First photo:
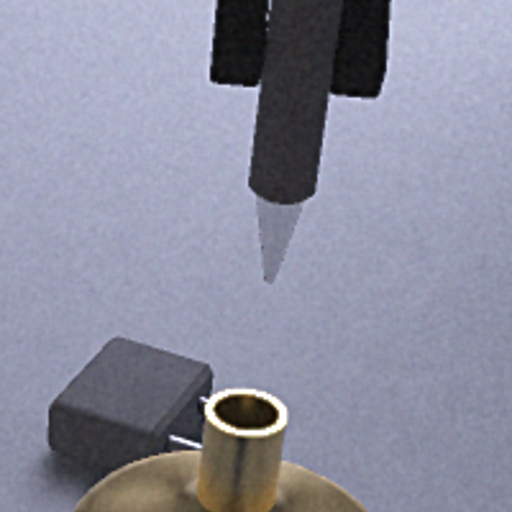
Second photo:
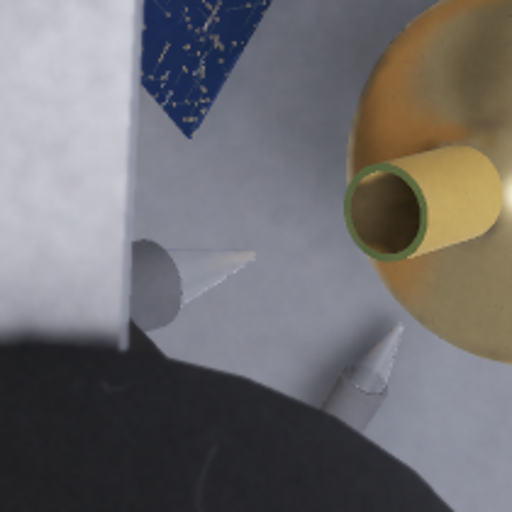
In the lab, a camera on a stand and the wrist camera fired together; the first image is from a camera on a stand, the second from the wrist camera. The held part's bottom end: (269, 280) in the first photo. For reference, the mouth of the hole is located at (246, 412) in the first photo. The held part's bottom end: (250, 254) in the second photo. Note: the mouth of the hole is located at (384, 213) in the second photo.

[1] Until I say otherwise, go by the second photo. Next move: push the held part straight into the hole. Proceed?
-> Yes. It's lined up and straight, so push it straight in.
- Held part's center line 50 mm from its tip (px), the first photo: (304, 18)
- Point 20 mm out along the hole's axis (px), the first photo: (258, 320)
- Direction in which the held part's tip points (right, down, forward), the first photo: [-0.07, 0.81, 0.58]
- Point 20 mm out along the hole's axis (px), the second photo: (296, 237)
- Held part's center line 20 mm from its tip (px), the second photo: (144, 285)
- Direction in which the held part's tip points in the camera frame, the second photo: [0.80, -0.22, 0.56]
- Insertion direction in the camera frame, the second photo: [0.80, -0.22, 0.56]
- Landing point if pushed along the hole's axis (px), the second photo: (380, 218)
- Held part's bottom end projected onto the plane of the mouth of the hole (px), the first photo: (252, 414)

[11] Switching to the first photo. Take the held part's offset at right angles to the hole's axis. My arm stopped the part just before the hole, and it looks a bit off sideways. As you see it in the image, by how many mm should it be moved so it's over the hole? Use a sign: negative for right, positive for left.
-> +1.1 mm

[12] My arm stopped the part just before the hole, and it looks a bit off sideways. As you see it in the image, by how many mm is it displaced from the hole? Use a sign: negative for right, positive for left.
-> -1.1 mm
